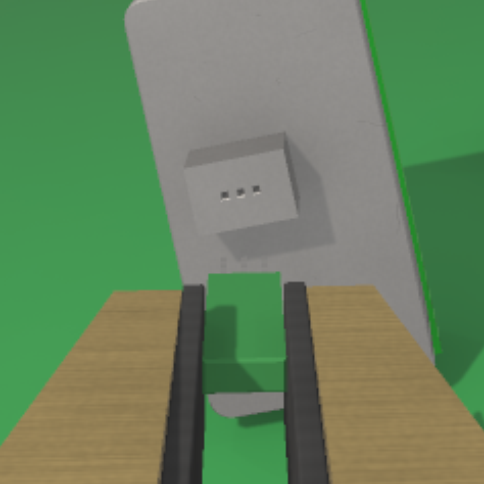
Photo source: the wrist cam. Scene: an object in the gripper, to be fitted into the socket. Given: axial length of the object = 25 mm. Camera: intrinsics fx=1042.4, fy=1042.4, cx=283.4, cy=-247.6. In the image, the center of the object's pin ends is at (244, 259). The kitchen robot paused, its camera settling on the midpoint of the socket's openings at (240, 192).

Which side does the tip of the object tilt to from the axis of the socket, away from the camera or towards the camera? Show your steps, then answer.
Tip at (244, 259)
20 mm back along its center line: (244, 349)
If it were straight, that would be at (228, 357)
The difference has a component of 10.5 px towards the camera
At about 9.08 px/mm, that's 10.5 / 9.08 = 1.2 mm
Its tail end leans asin(1.2 / 20) = 3° that way, so its tip points away from the camera
Answer: away
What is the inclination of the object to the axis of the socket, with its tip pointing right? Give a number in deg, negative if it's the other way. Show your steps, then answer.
Tip at (244, 259)
20 mm back along its center line: (244, 349)
If it were straight, that would be at (228, 357)
The difference has a component of 14.7 px right
At about 9.34 px/mm, that's 14.7 / 9.34 = 1.6 mm
Its tail end leans asin(1.6 / 20) = 5° that way, so its tip points left
Answer: -5
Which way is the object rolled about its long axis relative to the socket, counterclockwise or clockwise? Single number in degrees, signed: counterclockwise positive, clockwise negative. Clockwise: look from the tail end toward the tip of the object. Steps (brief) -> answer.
Across its tip, its midline runs from (221, 260) to (267, 259)
Matched to the socket, that would run from (221, 265) to (266, 254)
So it's rolled about 12° clockwise
Answer: -12
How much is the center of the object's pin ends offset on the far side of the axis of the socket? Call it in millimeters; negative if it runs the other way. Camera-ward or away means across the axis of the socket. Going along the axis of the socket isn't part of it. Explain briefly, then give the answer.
Tip at (244, 259), socket at (240, 192)
Gap along the axis ≈ 32.3 mm
Pushed straight in, it lands at (261, 152)
Its miss has a component of 43.7 px towards the camera
Scale that way ≈ 6.23 px/mm
Offset = 43.7 / 6.23 = 7.0 mm
Answer: -7.0
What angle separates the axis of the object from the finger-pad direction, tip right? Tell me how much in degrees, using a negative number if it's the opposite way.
0
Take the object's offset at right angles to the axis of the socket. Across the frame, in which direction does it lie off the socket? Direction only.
right
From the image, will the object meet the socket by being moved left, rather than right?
Yes
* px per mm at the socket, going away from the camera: 6.2
